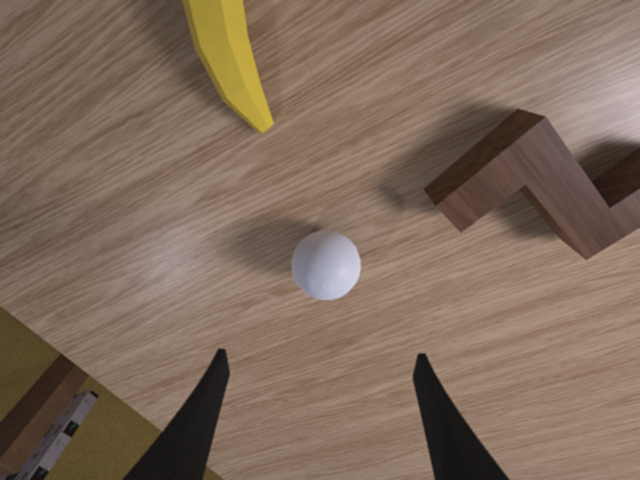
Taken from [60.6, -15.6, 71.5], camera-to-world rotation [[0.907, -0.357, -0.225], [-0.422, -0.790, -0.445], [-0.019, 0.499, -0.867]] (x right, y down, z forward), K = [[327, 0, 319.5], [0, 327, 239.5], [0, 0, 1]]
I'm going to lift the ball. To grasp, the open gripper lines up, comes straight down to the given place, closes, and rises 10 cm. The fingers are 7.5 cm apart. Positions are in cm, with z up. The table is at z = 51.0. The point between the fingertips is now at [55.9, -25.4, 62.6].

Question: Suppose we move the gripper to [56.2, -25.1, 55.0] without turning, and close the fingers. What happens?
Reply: It slips out as the fingers close.
